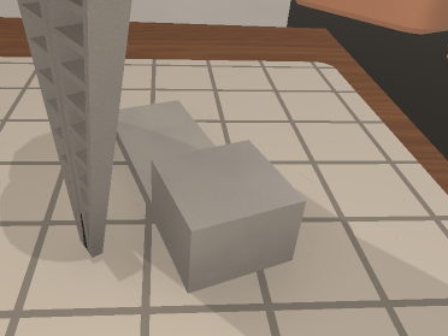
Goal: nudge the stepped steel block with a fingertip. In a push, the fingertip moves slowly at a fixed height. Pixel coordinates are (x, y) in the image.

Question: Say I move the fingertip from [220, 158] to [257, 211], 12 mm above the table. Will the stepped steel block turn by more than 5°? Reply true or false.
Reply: true
